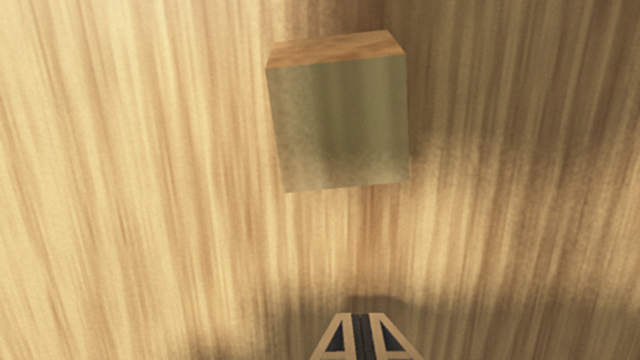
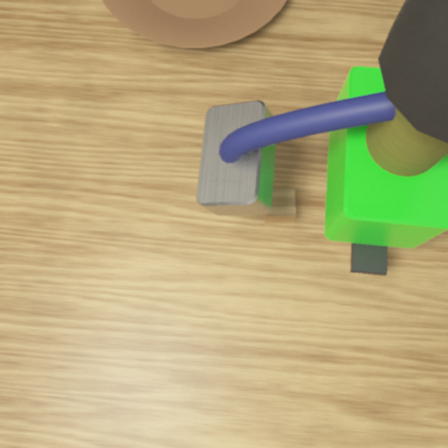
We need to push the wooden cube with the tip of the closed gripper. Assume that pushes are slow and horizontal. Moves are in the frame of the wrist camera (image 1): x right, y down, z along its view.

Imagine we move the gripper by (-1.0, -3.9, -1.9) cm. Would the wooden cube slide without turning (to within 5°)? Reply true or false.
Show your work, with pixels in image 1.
The push goes from (358, 332) to (314, 152).
In image 1, it goes mostly up.
The center of mass is at (338, 107).
The push's line passes left of the center of mass.
Pushing up, left of the center of mass, turns it clockwise.
Answer: false
